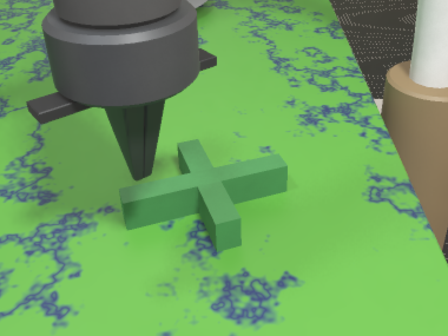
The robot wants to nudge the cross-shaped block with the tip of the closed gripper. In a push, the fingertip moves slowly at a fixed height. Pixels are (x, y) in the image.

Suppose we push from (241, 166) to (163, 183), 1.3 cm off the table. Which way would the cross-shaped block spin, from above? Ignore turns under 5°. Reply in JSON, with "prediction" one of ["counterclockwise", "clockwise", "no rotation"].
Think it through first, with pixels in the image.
In the image, it goes mostly left.
The center of mass is at (206, 190).
The push's line passes above the center of mass.
Pushing left, above the center of mass, turns it counterclockwise.
Answer: {"prediction": "counterclockwise"}
